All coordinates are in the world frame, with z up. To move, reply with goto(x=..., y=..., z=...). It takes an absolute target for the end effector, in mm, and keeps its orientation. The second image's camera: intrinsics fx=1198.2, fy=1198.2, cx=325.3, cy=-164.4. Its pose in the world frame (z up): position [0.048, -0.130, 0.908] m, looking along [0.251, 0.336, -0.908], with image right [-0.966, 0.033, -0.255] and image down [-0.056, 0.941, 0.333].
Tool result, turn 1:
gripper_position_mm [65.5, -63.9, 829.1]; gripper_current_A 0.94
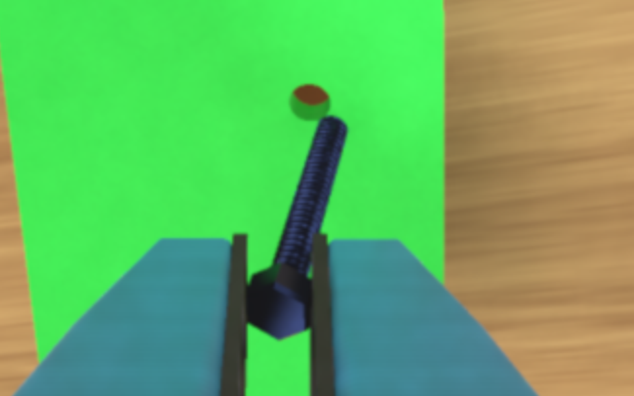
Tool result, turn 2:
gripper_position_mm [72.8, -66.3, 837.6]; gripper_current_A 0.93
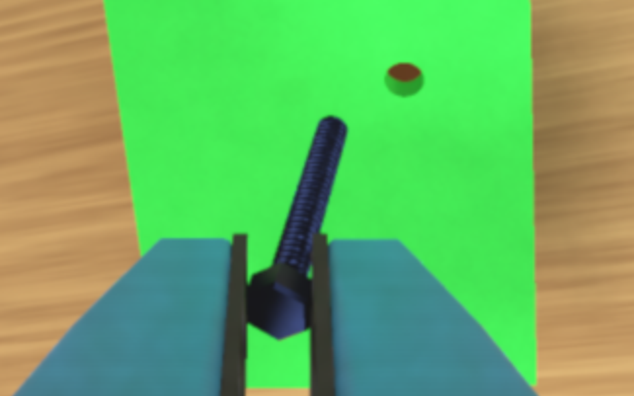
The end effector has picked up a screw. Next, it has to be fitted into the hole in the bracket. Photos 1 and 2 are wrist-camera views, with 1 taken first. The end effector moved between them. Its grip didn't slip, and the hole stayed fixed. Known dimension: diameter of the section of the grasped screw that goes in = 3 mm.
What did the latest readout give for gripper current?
0.93 A
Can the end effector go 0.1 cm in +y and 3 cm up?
goto(x=72.8, y=-65.3, z=867.6)
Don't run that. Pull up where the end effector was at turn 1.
[65.5, -63.9, 829.1]
